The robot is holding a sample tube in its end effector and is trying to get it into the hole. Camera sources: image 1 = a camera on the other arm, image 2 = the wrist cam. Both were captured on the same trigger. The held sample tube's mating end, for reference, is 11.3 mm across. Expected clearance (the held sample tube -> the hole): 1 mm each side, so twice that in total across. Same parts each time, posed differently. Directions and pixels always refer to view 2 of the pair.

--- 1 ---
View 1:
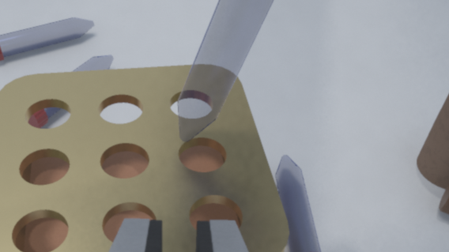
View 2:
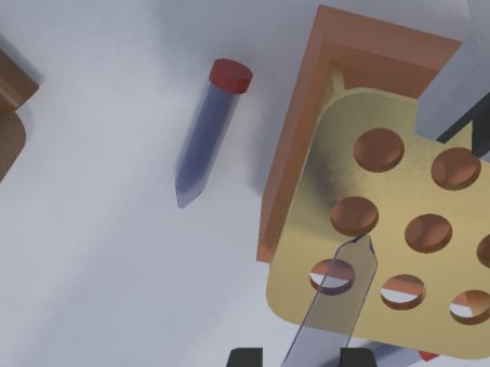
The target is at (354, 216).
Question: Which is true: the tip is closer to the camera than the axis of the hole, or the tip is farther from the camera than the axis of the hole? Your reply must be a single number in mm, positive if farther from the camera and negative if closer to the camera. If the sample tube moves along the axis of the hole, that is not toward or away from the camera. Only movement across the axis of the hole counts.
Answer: 5.9

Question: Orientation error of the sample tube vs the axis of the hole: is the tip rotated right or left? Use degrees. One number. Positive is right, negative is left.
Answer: 20

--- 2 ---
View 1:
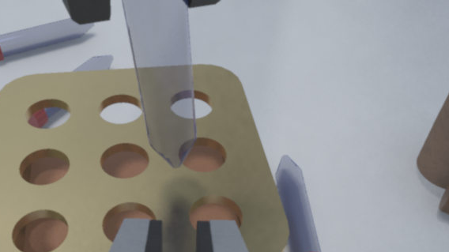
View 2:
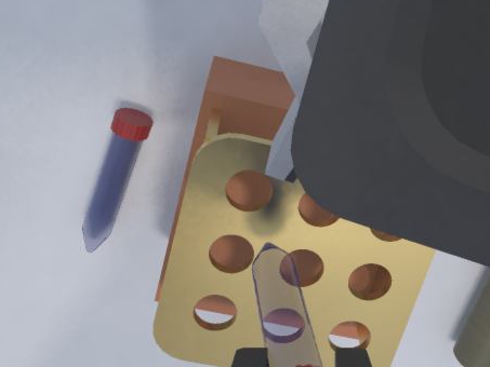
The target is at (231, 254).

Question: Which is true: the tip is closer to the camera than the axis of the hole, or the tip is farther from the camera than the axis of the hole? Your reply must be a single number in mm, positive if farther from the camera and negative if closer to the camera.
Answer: -7.7

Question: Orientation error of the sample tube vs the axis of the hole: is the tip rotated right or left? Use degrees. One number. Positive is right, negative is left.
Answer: -7

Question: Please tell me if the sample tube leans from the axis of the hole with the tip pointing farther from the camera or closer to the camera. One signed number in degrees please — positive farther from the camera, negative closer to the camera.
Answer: 2

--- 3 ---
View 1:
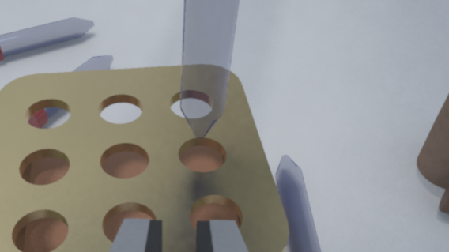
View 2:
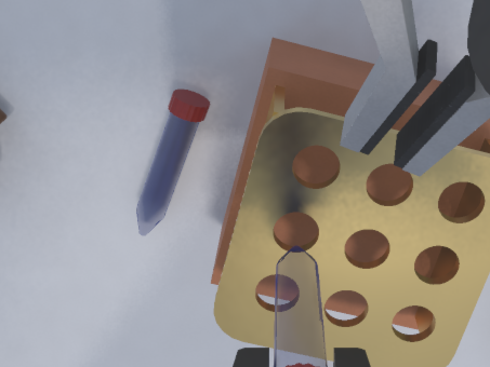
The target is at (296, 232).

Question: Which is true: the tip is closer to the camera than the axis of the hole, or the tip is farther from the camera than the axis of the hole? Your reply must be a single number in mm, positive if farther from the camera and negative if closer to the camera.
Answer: 2.4

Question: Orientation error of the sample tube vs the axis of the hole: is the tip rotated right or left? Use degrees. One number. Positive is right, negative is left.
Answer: -1

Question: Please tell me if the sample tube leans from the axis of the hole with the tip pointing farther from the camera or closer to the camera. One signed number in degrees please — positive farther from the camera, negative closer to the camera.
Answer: 2

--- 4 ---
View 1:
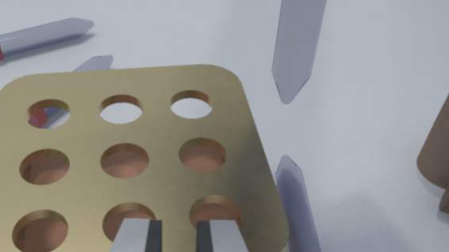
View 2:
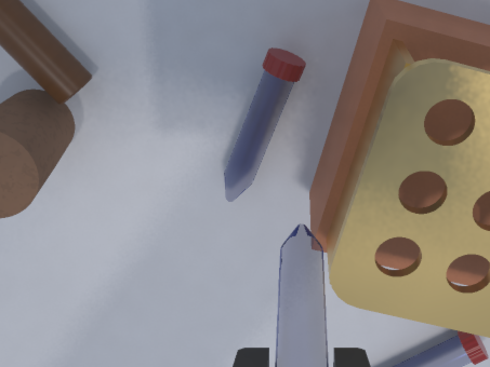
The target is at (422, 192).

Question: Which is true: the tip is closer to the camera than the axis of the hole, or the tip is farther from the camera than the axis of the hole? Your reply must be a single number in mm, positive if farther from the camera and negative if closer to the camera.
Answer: 4.4

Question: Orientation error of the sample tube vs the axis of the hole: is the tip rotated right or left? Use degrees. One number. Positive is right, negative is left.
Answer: 1

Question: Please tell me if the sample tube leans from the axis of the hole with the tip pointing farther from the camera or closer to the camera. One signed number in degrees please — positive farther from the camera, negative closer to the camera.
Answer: -6

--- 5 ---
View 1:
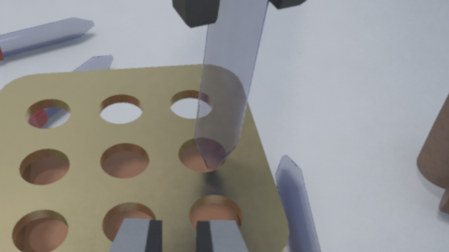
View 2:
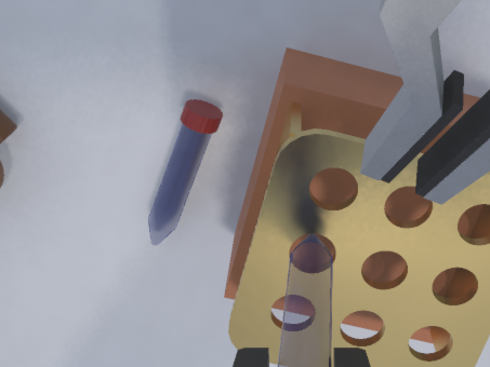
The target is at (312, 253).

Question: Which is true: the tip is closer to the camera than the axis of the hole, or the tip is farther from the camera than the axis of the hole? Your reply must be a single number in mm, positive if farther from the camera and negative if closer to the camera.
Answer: -5.7

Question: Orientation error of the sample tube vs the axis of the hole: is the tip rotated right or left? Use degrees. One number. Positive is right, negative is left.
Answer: 3

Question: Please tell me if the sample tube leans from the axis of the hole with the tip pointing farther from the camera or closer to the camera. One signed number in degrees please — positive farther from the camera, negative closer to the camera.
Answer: -1

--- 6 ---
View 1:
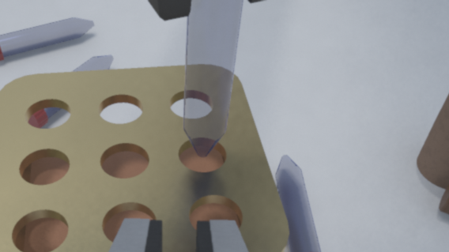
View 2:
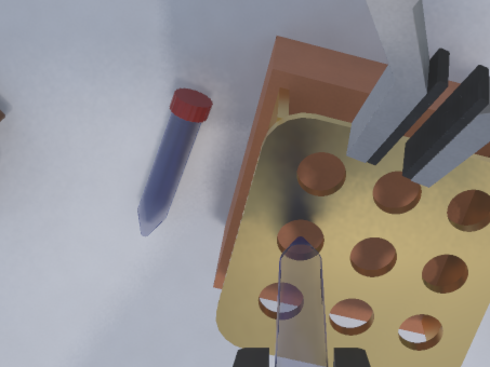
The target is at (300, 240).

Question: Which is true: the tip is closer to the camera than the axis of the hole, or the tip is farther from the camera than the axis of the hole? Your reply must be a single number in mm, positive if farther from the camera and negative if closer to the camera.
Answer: 0.0

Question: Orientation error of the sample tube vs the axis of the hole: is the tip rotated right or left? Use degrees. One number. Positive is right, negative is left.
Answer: 0

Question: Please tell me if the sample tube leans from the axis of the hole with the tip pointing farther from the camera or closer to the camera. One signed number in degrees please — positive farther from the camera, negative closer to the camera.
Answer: 0
